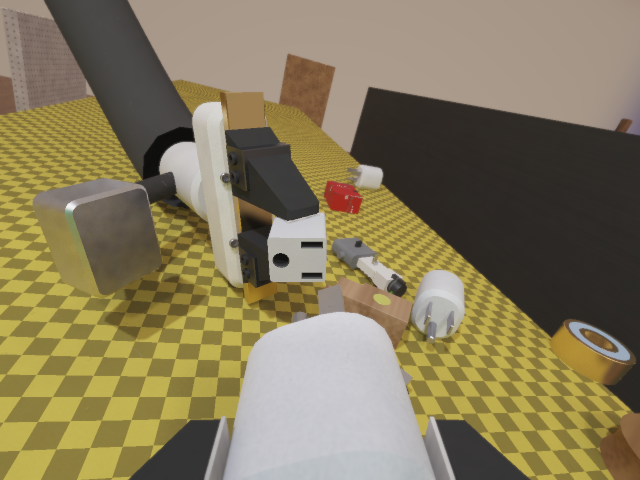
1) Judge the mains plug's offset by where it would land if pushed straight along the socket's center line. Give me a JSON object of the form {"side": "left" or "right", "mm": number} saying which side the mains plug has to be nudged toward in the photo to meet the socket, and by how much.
{"side": "left", "mm": 7.8}
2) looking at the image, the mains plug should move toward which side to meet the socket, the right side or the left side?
the left side
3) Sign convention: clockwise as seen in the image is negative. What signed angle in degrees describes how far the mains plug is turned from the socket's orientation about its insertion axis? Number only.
20
